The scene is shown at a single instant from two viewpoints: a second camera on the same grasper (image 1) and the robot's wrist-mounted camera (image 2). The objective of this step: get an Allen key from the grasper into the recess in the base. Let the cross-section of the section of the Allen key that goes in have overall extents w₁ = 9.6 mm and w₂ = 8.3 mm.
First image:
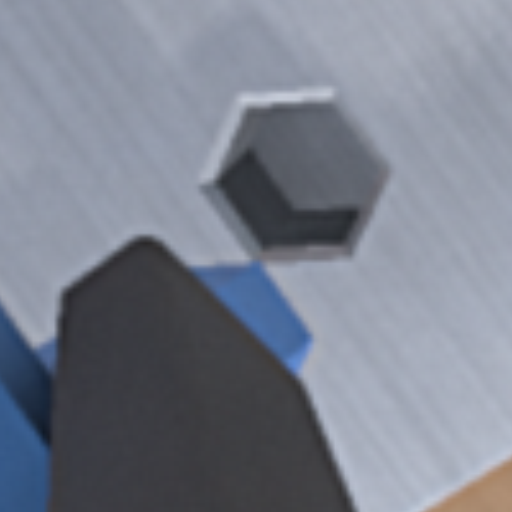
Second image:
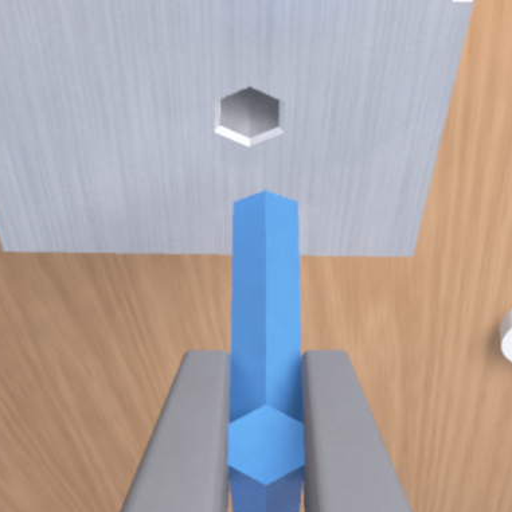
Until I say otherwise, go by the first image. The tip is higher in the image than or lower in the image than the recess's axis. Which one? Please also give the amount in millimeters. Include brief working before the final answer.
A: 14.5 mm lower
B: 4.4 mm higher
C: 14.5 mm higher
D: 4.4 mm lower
Tip at (227, 342), recess at (293, 177)
Gap along the axis ≈ 20.6 mm
Pushed straight in, it lands at (300, 252)
Its miss has a component of 74.0 px toward the bottom of the picture
Scale that way ≈ 16.74 px/mm
Offset = 74.0 / 16.74 = 4.4 mm
Answer: D
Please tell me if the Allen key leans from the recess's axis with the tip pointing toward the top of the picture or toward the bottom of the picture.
down
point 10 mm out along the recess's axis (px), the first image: (259, 214)
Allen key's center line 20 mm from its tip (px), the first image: (111, 426)
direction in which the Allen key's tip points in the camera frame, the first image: [0.32, -0.22, 0.92]
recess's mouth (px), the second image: (249, 117)
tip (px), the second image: (265, 209)
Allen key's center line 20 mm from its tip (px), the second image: (265, 345)
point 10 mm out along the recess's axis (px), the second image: (248, 169)
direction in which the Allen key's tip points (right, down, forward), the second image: [0.00, -0.90, 0.44]
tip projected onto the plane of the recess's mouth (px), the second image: (265, 97)
